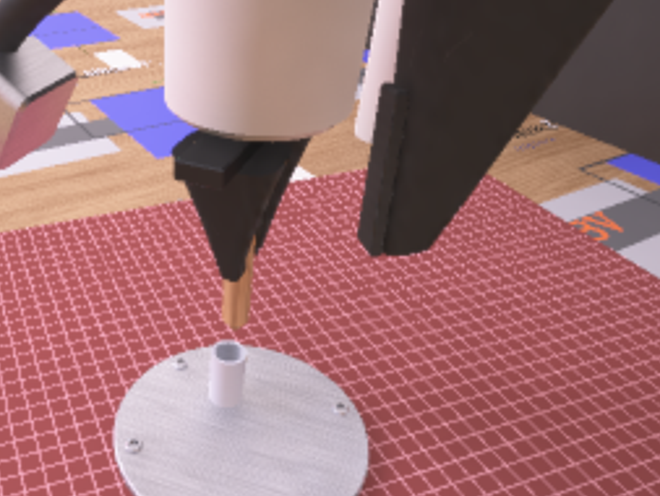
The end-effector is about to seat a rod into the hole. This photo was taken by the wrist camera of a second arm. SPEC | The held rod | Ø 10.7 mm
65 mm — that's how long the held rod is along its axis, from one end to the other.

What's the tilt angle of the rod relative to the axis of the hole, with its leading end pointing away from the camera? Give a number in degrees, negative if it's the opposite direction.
3
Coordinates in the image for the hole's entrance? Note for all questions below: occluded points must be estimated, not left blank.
(228, 352)
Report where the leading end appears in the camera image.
(234, 328)
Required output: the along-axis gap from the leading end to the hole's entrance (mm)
8.9 mm
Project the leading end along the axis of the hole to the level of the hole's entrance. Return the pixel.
(233, 345)
